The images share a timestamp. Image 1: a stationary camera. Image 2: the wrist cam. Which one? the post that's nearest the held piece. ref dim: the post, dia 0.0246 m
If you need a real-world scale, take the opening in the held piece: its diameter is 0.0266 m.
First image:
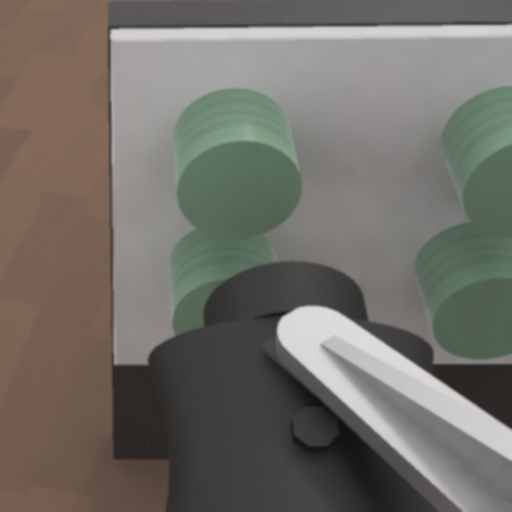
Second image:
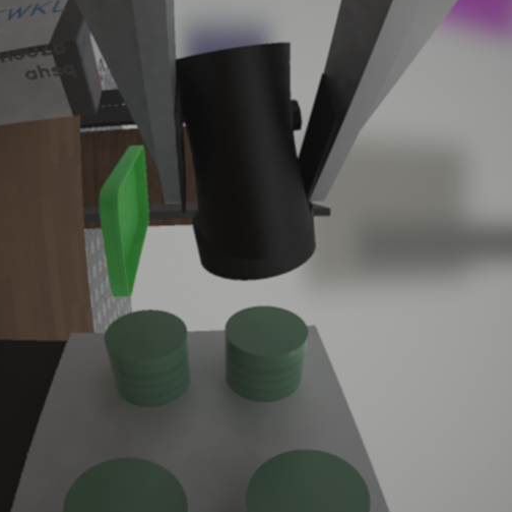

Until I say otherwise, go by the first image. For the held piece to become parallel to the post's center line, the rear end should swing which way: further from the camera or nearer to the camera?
nearer
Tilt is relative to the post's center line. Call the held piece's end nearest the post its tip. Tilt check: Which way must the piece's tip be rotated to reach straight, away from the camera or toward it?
The tip must be rotated 9.7° away from the camera.
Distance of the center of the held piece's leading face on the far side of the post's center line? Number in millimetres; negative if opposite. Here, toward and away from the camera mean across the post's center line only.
6
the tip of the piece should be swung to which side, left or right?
left
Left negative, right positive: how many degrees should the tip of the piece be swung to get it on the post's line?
-1.5°
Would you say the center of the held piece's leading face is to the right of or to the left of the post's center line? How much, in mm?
5 mm right
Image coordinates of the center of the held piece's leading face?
[283, 309]
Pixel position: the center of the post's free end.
[239, 191]
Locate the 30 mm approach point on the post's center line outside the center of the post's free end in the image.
[254, 296]
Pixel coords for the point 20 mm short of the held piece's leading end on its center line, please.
[296, 407]
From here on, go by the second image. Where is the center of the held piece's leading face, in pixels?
[257, 250]
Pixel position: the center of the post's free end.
[266, 328]
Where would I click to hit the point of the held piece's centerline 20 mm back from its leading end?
[245, 172]
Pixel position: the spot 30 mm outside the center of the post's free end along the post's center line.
[272, 234]
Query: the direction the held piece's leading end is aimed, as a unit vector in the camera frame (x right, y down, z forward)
[0.16, 0.87, 0.47]
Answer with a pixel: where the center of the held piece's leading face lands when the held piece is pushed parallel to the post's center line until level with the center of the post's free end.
[253, 341]
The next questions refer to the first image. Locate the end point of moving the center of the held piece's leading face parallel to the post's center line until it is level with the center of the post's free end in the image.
[265, 209]
